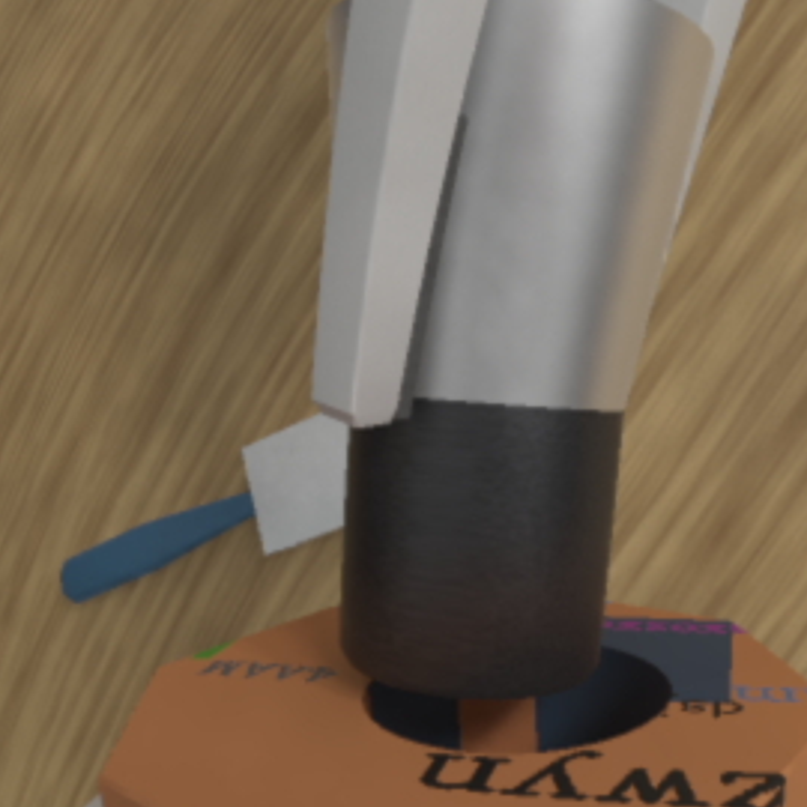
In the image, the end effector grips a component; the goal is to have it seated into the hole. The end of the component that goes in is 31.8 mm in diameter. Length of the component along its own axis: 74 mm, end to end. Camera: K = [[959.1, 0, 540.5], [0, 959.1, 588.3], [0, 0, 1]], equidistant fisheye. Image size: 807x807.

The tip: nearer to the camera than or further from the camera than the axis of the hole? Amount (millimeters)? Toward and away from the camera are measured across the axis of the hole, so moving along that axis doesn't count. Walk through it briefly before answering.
Tip at [468, 657], hole at [516, 688]
Gap along the axis ≈ 1.9 mm
Pushed straight in, it lands at [469, 671]
Its miss has a component of 18.5 px further from the camera
Scale that way ≈ 2.96 px/mm
Offset = 18.5 / 2.96 = 6.2 mm
=> 6.2 mm further

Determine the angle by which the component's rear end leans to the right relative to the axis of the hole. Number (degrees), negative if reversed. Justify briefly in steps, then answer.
Tip at [468, 657]
50 mm back along its center line: [501, 239]
If it were straight, that would be at [452, 237]
The difference has a component of 48.8 px to the right
At about 8.75 px/mm, that's 48.8 / 8.75 = 5.6 mm
Its rear end leans asin(5.6 / 50) = 6° that way, so its tip points to the left
=> 6
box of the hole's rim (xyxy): [361, 639, 672, 754]
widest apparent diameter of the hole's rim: 311 px
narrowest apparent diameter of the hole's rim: 114 px
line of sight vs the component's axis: 72°
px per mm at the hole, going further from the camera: 3.1
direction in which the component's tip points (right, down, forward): [-0.09, 0.97, 0.23]
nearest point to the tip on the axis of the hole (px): [516, 672]
